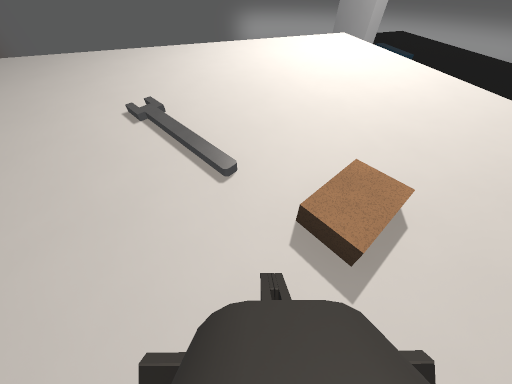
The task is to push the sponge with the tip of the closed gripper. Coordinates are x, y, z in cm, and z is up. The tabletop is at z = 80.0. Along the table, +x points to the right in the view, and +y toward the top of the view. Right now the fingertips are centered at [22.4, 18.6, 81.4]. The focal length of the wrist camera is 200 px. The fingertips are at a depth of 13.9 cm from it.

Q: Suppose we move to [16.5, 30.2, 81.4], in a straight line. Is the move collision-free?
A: Yes.

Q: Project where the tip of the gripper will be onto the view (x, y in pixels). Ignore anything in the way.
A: [210, 172]

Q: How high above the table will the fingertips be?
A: 1.4 cm
